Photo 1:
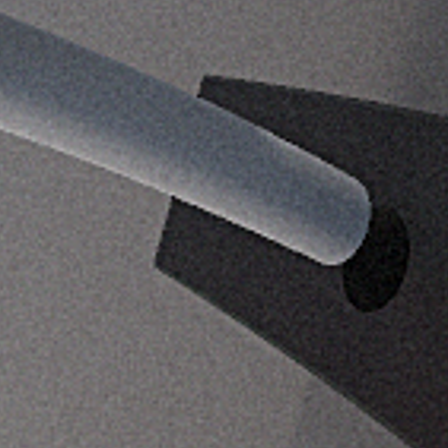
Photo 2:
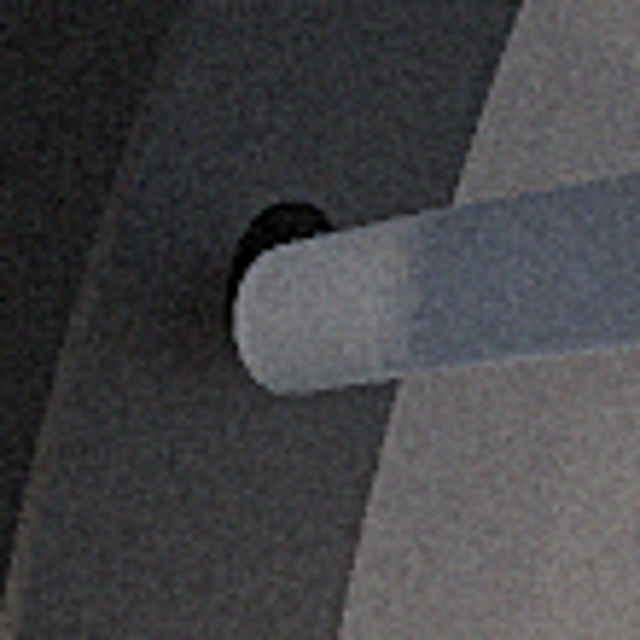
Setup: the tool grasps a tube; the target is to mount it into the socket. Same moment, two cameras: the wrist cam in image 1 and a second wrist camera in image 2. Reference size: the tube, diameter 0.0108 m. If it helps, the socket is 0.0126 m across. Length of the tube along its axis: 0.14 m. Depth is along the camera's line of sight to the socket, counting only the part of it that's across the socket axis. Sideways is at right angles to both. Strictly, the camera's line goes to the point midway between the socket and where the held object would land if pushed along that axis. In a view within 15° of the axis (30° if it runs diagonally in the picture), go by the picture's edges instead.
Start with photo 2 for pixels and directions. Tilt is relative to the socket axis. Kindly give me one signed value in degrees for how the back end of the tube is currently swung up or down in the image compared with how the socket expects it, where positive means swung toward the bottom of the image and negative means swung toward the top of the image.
-6°

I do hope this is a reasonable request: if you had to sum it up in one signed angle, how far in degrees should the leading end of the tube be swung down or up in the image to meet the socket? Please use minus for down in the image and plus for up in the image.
+6°

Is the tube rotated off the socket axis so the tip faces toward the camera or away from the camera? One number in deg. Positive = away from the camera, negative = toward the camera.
+3

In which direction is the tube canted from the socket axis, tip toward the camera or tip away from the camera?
away

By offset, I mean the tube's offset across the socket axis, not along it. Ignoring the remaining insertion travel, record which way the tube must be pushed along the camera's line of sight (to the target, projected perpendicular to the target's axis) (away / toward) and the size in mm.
Away, 3.6 mm

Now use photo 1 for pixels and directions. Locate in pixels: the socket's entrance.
(374, 259)

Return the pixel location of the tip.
(337, 220)

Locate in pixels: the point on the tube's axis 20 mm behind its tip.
(218, 161)

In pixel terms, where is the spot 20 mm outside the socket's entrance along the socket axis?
(248, 212)

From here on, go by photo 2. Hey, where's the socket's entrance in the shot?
(288, 283)

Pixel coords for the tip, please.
(290, 318)

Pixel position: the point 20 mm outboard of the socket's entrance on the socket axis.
(478, 278)

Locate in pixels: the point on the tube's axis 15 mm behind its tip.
(430, 292)

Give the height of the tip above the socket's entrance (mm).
4.6

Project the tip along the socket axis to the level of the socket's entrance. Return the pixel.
(251, 319)

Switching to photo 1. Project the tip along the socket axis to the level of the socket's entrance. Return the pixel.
(363, 230)

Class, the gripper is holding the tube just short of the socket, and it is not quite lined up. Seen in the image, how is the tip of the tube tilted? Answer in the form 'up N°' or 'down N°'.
down 4°

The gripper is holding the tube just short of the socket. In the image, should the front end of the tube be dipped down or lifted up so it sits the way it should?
up
